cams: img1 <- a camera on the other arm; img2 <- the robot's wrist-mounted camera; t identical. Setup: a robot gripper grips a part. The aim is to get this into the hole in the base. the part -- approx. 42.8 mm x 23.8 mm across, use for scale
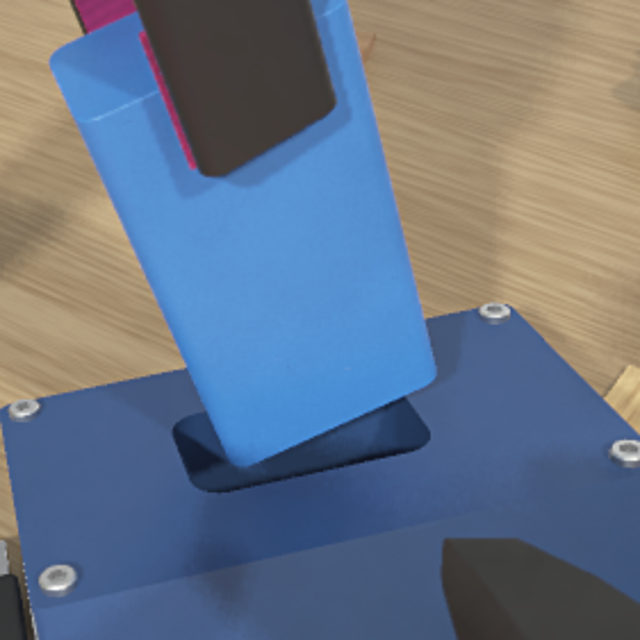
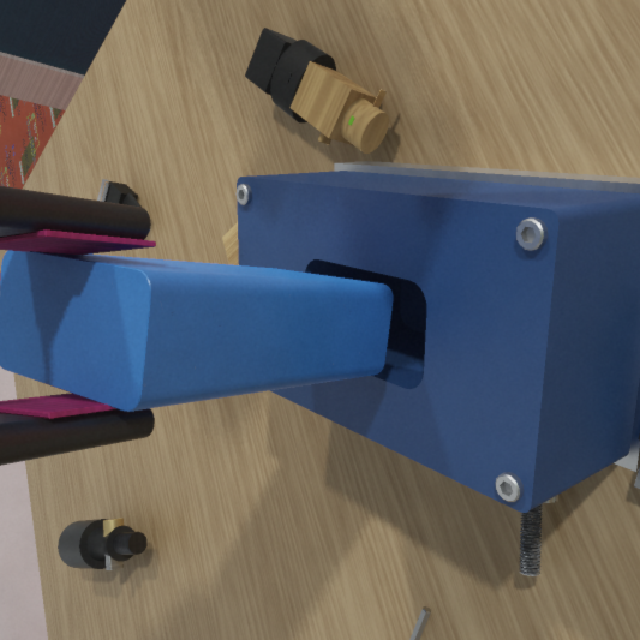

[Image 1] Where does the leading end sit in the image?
(316, 385)

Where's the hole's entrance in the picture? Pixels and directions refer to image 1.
(298, 432)

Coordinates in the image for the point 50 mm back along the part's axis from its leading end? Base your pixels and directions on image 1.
(247, 189)

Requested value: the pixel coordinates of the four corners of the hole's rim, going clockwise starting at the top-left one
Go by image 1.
(166, 419), (388, 373), (441, 445), (196, 499)

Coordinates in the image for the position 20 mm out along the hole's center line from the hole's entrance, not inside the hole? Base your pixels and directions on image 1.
(291, 345)

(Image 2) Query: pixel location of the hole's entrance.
(359, 320)

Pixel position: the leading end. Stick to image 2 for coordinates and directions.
(320, 318)

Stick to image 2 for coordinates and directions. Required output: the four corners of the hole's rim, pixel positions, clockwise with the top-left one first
(304, 256), (428, 284), (422, 395), (304, 349)

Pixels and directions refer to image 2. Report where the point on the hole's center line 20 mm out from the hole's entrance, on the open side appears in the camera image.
(303, 333)

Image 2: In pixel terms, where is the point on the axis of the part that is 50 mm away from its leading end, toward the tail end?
(189, 321)

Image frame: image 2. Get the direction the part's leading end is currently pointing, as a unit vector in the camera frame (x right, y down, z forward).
[0.59, -0.01, 0.81]

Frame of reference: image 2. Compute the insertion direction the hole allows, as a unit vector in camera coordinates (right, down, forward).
[0.78, -0.17, 0.60]

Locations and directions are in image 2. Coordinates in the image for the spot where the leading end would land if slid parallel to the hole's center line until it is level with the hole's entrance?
(349, 312)

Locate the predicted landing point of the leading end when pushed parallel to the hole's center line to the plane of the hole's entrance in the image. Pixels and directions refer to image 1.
(319, 432)

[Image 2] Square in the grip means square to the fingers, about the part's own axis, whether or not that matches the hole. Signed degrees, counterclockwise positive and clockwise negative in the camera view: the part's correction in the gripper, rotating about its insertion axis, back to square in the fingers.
10°

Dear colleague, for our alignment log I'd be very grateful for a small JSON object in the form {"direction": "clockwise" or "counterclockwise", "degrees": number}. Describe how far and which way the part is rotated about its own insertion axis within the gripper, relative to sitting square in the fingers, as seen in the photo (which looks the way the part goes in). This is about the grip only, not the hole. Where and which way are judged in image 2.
{"direction": "clockwise", "degrees": 10}

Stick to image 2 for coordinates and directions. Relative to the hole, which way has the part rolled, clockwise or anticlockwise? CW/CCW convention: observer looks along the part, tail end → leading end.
anticlockwise

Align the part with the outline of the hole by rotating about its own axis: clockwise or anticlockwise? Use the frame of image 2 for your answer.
clockwise

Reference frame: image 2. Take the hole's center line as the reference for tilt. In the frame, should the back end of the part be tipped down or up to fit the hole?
down

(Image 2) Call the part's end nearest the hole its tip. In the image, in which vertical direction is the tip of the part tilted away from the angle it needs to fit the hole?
Down

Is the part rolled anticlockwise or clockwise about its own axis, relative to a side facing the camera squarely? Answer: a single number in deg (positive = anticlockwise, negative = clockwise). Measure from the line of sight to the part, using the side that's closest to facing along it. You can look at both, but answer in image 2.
-10

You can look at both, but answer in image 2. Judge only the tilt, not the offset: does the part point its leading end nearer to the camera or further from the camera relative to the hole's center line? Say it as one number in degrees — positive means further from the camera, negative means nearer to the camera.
18

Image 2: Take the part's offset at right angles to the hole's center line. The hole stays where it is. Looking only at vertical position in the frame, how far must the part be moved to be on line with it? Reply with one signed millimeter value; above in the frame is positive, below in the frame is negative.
-2.9 mm

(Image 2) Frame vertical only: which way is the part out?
Toward the top

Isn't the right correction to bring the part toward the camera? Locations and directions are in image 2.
Yes

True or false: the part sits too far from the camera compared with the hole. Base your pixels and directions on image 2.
True
